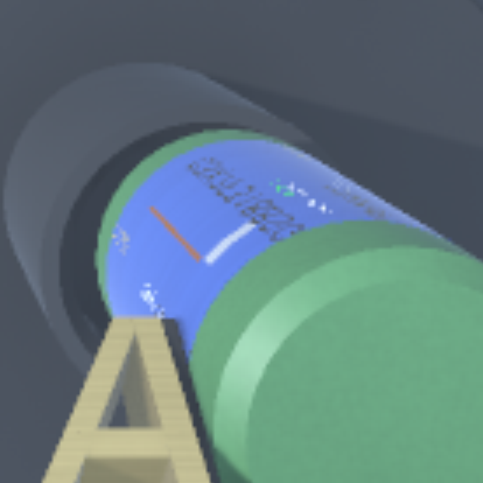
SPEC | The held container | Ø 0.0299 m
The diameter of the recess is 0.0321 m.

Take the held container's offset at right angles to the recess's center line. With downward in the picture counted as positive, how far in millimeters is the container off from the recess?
-3.9 mm

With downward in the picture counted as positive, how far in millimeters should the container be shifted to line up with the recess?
+3.9 mm
